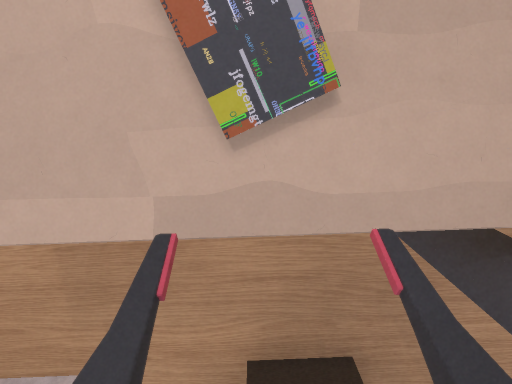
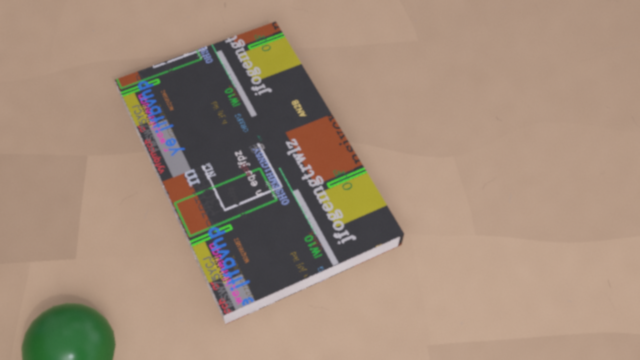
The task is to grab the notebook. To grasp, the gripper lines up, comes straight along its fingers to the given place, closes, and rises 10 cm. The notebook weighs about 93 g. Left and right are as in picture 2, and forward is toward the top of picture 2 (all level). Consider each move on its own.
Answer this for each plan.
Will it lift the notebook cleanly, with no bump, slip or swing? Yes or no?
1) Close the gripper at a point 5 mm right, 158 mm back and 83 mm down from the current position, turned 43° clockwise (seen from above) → No
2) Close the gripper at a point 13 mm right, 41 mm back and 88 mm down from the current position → No
